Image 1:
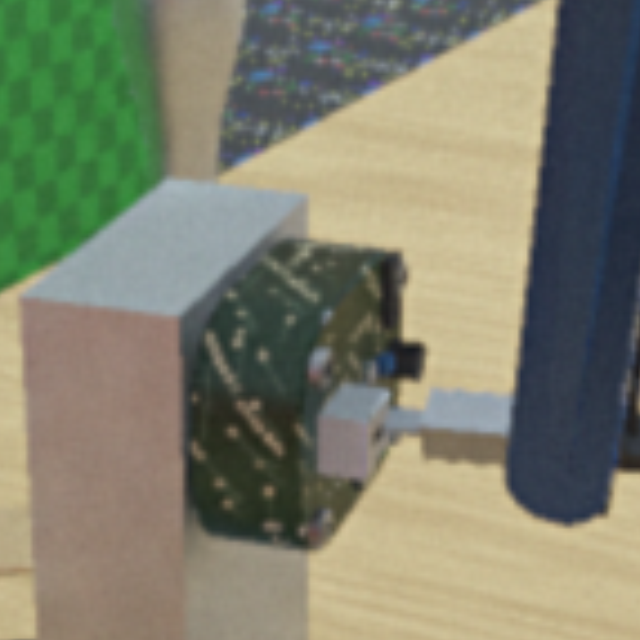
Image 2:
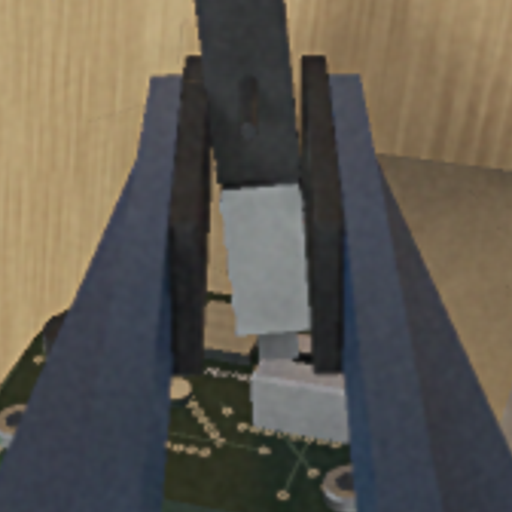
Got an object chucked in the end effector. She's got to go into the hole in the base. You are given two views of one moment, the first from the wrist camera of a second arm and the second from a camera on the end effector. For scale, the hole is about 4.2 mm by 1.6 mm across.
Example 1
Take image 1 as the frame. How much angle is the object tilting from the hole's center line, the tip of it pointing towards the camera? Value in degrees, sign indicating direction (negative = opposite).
1
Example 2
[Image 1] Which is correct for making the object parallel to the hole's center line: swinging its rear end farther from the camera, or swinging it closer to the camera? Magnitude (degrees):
Closer, 1°
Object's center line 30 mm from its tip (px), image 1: (628, 441)
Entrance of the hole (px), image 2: (315, 359)
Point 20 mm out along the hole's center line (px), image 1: (537, 456)
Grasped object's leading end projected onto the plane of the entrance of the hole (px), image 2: (279, 357)
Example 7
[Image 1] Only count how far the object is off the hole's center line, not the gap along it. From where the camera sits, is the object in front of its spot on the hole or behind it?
behind
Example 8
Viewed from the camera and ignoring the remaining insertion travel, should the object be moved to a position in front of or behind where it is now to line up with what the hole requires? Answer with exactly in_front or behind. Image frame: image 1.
in_front
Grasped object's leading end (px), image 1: (387, 420)
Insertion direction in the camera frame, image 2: [0.04, 0.87, 0.49]
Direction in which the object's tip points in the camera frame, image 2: [0.09, 0.86, 0.51]
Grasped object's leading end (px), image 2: (279, 355)
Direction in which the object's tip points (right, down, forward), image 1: [-0.96, -0.08, 0.26]
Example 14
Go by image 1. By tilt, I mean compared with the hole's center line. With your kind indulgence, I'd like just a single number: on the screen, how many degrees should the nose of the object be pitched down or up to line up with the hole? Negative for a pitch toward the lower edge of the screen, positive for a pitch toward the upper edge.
+3°
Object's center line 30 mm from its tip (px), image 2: (249, 80)
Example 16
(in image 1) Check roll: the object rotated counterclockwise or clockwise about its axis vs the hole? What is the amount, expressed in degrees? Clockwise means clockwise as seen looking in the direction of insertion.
Counterclockwise, 19°
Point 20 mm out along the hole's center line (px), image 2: (307, 178)
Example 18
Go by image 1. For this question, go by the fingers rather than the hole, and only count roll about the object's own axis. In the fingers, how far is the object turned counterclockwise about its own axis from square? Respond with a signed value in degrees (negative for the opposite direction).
0
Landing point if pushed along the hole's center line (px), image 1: (386, 420)
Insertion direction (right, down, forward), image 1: [-0.95, -0.12, 0.27]
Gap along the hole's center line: 0.2 mm
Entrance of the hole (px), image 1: (378, 434)
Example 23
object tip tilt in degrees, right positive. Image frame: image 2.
2
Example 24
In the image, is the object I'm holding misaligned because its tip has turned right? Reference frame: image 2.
Yes
